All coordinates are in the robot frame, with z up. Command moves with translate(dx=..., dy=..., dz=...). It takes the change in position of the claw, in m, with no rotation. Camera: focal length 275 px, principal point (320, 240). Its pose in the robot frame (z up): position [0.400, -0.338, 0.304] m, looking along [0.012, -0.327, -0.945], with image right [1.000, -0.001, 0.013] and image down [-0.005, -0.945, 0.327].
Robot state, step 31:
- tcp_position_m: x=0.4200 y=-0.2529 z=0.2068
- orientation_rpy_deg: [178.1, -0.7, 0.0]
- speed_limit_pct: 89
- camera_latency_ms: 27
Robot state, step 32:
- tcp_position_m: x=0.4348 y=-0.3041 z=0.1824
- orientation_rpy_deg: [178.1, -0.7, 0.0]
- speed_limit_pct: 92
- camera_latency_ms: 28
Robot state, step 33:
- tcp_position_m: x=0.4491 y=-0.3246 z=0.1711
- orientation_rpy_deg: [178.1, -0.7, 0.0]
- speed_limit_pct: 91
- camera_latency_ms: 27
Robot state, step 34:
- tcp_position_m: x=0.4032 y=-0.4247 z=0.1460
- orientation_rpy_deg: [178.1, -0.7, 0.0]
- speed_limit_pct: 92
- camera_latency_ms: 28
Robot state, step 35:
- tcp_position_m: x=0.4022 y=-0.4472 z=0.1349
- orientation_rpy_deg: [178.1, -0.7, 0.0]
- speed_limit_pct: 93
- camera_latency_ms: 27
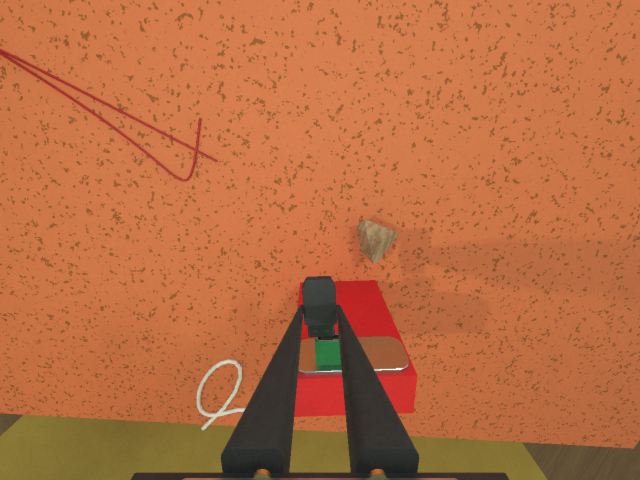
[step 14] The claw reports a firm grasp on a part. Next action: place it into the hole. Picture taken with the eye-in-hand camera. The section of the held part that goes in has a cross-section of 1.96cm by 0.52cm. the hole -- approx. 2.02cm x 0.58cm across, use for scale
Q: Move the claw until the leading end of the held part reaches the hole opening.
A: translate(dx=0.0070, dy=-0.0038, dz=-0.0021)
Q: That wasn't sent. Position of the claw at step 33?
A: x=0.4491 y=-0.3246 z=0.1711
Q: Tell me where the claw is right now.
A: x=0.4022 y=-0.4472 z=0.1349
